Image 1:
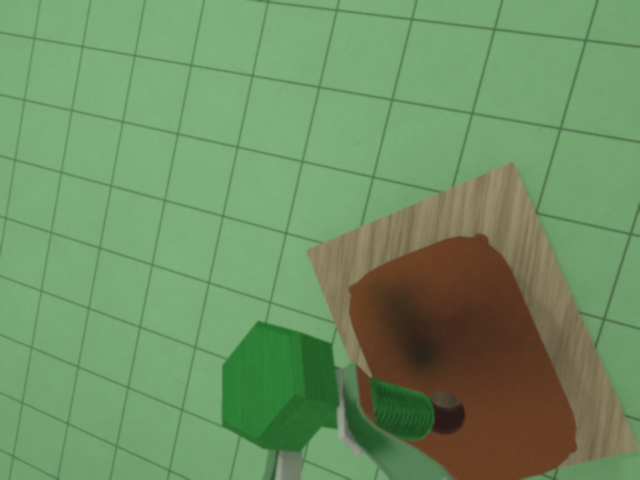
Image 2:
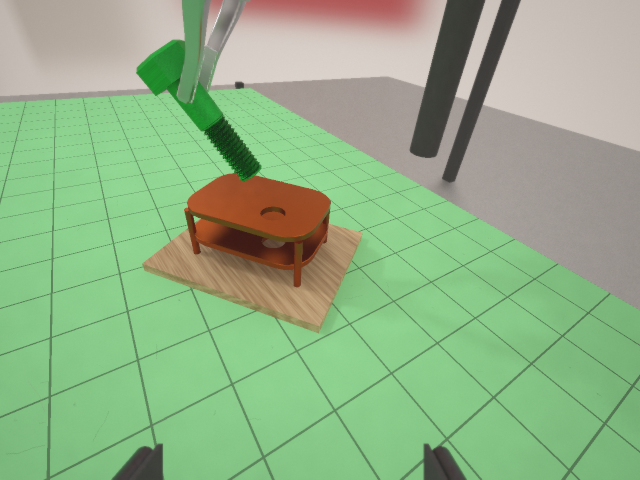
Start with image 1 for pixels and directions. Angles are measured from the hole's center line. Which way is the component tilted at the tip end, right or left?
Right
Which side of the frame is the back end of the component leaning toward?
Left
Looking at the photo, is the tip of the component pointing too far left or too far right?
It's pointing too far right.
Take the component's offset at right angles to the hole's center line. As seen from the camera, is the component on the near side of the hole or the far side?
near
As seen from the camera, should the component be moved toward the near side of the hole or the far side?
far
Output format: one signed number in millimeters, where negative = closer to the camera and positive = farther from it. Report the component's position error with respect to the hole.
-7.5
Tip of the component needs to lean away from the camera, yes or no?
No
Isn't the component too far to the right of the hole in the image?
No
